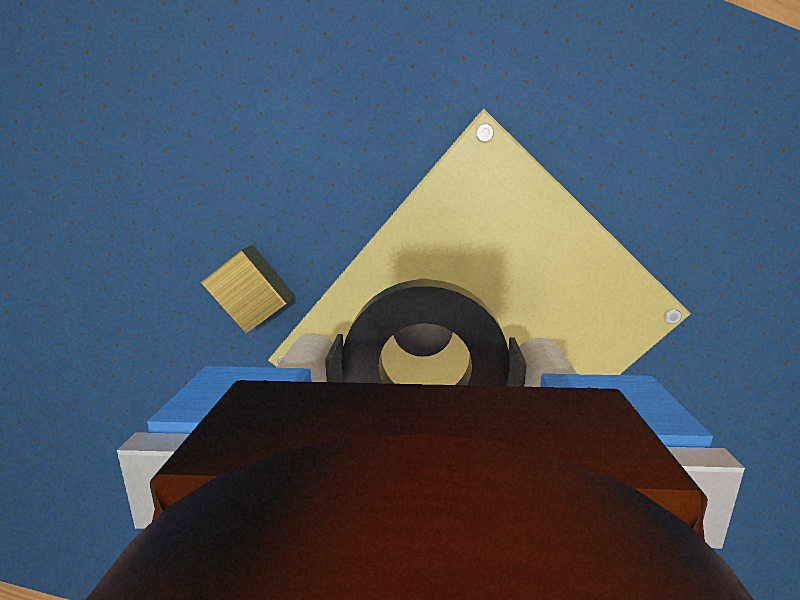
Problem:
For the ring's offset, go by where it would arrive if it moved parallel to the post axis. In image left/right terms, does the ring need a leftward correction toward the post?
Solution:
Yes
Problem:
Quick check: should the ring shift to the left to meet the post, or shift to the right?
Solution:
It should shift to the left.
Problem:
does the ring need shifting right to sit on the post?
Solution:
no
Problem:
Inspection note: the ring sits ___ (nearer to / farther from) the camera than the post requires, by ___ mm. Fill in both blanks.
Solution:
Farther from, 1 mm
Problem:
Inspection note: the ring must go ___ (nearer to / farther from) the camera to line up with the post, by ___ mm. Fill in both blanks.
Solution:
Nearer to, 1 mm
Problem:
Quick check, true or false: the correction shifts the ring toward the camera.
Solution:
True
